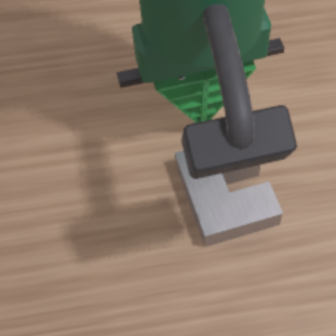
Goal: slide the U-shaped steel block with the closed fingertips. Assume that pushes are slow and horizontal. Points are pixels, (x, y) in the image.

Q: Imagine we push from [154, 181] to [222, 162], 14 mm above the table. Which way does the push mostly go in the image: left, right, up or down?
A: right

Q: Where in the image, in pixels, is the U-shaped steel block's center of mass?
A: [224, 189]

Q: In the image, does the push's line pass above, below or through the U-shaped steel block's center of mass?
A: Above it

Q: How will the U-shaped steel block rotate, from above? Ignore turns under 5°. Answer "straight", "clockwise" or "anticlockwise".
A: clockwise
